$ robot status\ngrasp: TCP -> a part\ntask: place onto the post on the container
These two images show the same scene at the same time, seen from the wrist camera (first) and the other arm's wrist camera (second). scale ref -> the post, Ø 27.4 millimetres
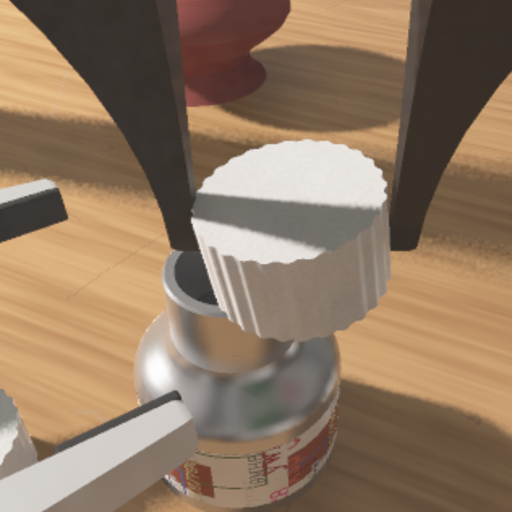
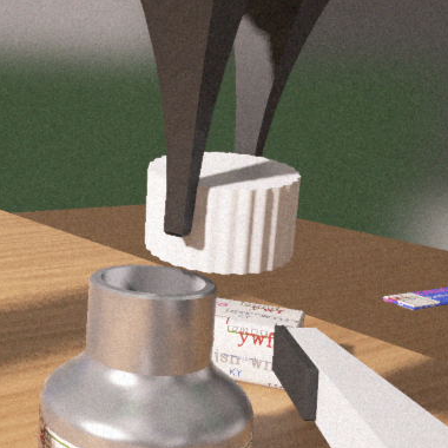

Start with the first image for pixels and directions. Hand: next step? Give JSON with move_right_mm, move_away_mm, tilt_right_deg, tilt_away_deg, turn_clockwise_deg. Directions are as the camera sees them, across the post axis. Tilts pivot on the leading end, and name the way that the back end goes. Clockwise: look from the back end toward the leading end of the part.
{"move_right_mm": -13.5, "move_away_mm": 9.8, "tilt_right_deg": 8, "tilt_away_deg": 2, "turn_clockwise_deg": 0}
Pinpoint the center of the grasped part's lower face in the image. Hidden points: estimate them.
(302, 272)
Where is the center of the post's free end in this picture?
(230, 266)
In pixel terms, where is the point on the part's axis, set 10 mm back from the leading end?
(294, 231)
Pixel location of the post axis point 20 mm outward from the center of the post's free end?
(223, 182)
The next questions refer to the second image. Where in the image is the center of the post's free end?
(152, 279)
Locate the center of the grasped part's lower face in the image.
(217, 246)
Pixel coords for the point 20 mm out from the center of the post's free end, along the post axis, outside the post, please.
(158, 187)
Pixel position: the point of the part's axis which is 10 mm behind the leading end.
(220, 203)
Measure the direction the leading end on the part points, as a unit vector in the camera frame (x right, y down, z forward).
[-0.01, 0.96, 0.26]
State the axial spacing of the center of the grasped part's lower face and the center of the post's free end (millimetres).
6
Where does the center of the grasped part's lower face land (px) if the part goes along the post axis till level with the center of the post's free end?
(215, 274)
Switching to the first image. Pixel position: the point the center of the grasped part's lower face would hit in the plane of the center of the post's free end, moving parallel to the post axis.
(301, 297)
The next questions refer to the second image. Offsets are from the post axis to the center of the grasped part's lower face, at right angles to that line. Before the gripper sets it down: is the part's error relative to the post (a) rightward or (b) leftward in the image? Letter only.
a
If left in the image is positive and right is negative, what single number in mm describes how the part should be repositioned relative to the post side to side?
+14 mm
